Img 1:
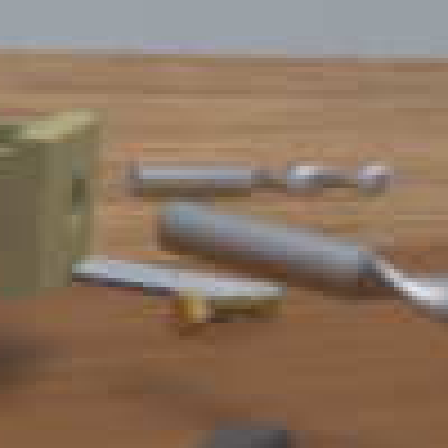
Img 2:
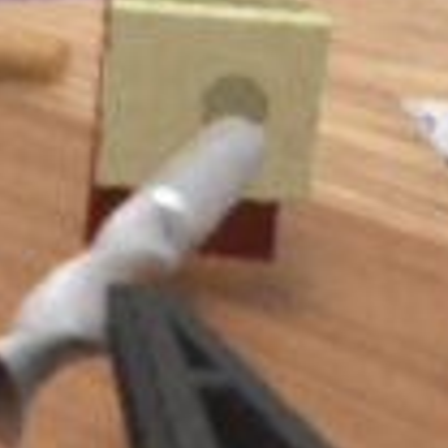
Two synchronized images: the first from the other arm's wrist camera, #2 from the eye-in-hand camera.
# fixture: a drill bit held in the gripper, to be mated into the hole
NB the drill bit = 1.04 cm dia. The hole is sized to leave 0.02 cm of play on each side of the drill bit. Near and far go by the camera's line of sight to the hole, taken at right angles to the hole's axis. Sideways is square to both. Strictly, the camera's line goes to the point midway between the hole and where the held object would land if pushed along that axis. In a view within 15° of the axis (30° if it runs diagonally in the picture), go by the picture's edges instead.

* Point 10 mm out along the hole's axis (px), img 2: [239, 125]
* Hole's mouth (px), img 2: [233, 110]
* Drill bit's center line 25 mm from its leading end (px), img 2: [191, 194]
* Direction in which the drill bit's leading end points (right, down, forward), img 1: [-0.78, -0.28, 0.57]
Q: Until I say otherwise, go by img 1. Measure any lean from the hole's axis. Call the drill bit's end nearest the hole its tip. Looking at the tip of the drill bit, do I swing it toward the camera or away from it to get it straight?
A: Toward
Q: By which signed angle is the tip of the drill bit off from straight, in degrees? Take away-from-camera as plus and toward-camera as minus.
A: +17.9°
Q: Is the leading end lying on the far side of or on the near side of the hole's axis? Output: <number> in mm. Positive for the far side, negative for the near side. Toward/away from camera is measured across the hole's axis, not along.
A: -1.1
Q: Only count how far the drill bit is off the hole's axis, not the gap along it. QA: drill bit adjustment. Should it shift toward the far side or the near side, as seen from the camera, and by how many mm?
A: Far side, 1.1 mm
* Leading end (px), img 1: [166, 224]
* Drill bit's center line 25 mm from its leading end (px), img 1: [282, 254]
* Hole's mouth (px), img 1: [76, 202]
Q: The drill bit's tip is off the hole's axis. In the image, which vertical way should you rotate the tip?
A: Down
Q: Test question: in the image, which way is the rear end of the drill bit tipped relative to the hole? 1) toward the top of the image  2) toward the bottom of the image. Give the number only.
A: 2
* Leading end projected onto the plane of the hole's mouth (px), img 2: [223, 116]
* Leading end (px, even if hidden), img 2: [234, 148]
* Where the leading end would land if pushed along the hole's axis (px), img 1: [74, 210]
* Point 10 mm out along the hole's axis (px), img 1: [125, 209]
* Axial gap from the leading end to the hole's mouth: 18.8 mm
